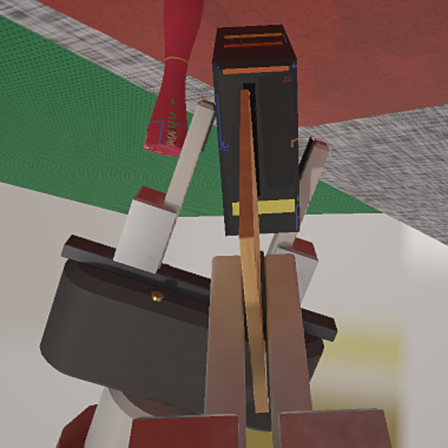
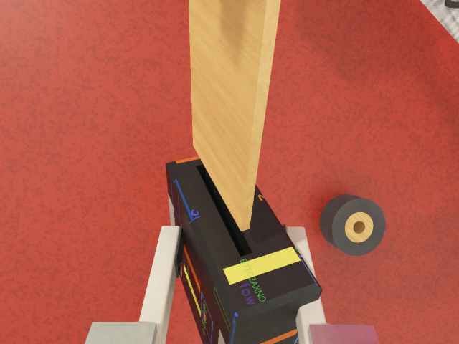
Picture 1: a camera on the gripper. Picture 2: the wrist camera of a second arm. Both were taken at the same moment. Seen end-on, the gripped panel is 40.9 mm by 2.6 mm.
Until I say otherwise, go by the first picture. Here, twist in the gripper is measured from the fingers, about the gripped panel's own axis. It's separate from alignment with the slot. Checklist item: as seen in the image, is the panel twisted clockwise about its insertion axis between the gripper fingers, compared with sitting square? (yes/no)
No
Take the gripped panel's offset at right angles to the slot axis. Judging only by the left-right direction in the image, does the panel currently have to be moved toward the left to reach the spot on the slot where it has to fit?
No
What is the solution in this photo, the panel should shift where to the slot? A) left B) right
B
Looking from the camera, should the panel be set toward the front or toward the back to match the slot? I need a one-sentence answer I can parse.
It should be set toward the back.
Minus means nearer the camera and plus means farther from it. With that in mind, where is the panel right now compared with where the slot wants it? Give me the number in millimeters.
-1.3 mm
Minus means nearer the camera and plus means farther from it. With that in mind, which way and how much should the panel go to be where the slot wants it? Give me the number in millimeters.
+1.3 mm
